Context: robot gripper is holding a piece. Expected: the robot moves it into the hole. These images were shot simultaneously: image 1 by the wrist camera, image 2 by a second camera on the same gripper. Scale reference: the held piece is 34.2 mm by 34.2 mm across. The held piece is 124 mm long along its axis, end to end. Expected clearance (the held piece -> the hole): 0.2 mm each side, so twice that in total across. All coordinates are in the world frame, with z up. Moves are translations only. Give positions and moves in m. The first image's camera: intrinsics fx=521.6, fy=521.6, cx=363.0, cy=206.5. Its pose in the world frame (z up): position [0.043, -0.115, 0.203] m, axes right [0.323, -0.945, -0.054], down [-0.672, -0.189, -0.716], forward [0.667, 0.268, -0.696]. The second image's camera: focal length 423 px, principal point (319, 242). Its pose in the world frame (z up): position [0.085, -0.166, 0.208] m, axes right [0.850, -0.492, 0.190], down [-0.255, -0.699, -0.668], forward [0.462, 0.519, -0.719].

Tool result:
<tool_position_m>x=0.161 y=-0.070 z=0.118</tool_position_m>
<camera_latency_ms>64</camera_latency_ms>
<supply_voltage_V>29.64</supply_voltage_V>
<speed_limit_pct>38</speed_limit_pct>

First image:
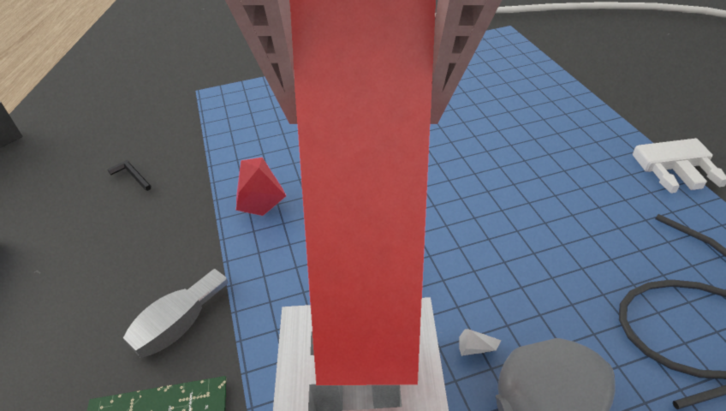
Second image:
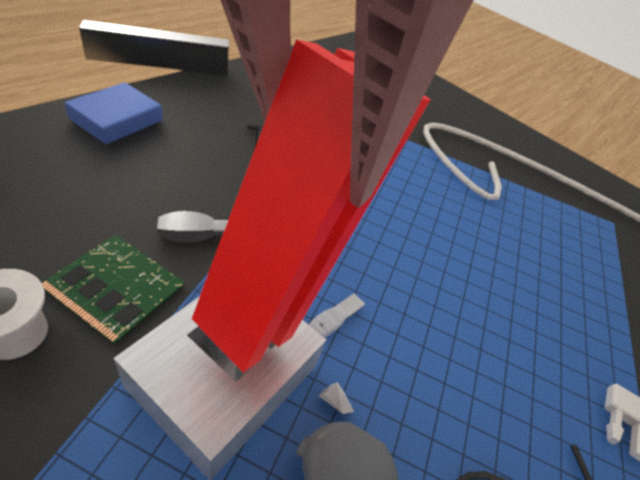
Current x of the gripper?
0.161 m
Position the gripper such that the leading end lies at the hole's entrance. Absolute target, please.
x=0.161 y=-0.064 z=0.102
